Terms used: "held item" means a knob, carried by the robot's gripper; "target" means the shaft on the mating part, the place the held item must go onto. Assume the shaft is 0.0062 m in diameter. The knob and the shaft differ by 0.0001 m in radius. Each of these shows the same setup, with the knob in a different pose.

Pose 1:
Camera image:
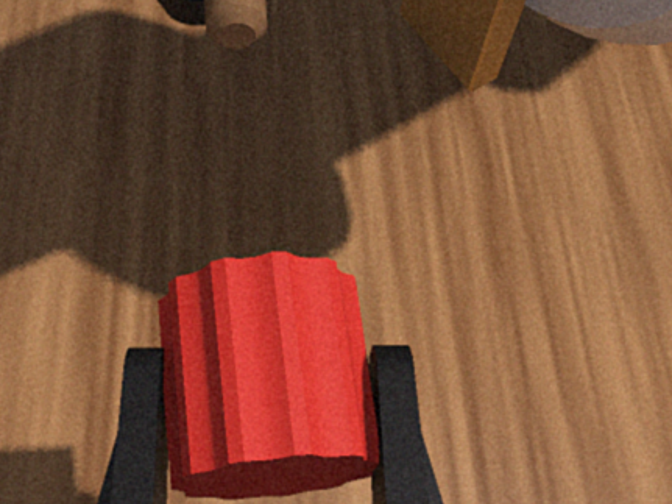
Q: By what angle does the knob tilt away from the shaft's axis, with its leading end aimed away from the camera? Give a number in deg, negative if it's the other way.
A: -1
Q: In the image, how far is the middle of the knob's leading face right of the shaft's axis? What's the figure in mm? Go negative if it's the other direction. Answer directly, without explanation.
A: 1
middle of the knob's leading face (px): [257, 296]
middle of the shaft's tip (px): [236, 36]
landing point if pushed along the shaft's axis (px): [248, 143]

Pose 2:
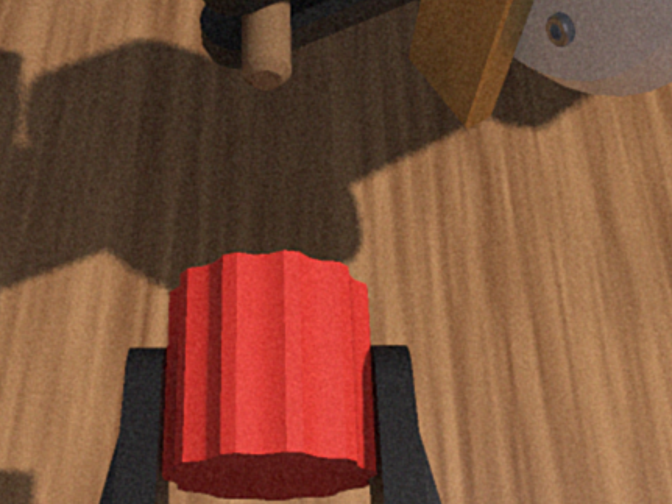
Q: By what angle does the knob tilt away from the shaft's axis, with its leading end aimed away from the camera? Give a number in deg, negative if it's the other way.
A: 0
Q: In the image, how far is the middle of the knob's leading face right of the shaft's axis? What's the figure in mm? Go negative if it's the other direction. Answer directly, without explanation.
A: 0
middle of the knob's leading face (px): [268, 297]
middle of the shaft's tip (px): [266, 80]
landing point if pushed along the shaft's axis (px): [266, 80]
